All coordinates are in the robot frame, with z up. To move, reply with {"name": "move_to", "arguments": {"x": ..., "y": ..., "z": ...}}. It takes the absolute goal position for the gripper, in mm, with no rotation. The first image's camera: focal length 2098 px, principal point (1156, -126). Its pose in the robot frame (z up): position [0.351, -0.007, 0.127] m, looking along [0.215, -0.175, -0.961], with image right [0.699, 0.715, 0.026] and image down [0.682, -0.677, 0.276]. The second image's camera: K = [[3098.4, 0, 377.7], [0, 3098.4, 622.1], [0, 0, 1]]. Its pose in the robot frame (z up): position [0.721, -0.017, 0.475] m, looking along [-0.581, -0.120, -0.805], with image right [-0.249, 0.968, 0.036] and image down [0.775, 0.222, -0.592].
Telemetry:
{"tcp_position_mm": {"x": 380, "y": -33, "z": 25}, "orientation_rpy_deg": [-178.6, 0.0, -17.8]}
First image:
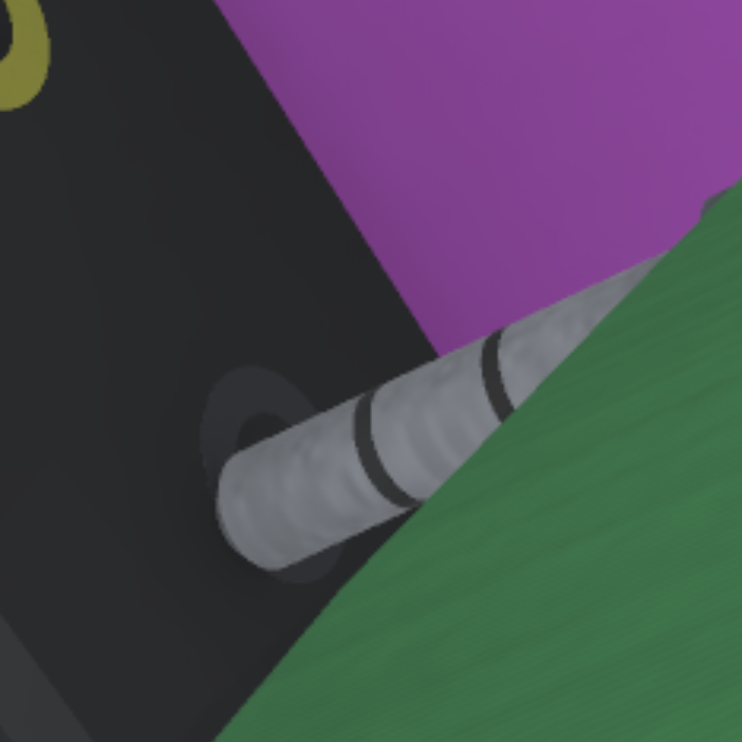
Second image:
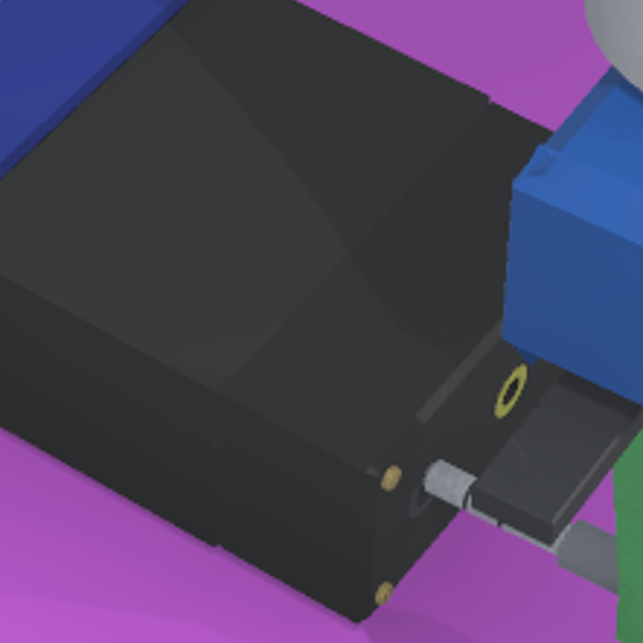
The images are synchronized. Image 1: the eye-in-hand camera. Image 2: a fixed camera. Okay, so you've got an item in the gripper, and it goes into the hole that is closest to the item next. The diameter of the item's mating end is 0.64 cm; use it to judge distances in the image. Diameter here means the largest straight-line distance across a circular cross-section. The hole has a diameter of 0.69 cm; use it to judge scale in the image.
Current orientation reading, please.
[-178.6, 0.0, -17.8]
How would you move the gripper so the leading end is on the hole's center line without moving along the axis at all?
{"name": "move_to", "arguments": {"x": 380, "y": -33, "z": 20}}
